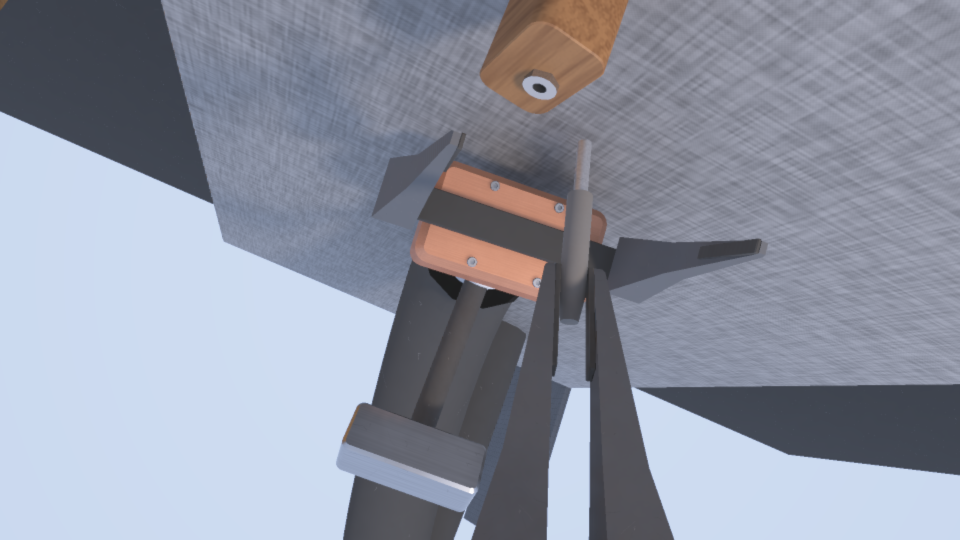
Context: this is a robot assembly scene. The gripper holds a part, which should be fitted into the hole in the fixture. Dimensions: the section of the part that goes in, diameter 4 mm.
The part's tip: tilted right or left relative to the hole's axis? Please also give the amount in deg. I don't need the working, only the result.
11 degrees left
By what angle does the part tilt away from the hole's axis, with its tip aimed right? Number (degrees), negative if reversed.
-11
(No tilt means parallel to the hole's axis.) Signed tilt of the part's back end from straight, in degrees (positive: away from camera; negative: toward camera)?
-6°
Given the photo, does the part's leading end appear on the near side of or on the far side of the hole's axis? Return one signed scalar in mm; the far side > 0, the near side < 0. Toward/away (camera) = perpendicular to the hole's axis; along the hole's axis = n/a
3.3
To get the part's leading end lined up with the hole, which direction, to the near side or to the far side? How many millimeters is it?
3.3 mm to the near side
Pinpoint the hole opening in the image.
(539,88)
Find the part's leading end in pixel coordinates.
(584,141)
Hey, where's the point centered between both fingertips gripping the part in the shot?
(573,271)
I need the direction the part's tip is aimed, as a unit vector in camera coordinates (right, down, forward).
[0.14, -0.91, 0.39]
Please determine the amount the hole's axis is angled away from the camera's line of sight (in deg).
56
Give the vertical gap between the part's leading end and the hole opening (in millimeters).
9.6
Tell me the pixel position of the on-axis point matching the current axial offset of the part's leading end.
(529,115)
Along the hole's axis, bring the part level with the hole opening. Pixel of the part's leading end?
(594,114)
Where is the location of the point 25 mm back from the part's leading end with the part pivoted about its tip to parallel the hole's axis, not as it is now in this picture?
(558,218)
